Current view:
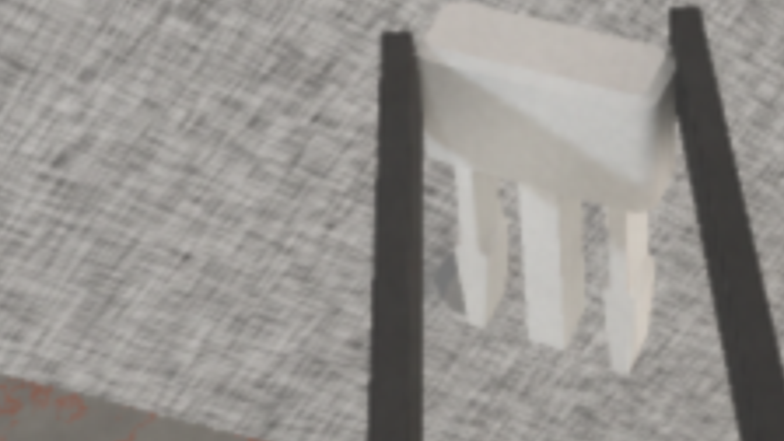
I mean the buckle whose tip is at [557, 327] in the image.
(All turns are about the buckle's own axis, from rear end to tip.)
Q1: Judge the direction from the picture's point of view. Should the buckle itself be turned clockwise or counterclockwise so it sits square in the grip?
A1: counterclockwise
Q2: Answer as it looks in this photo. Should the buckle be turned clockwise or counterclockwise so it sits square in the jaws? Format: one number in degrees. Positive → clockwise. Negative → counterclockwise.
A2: -25
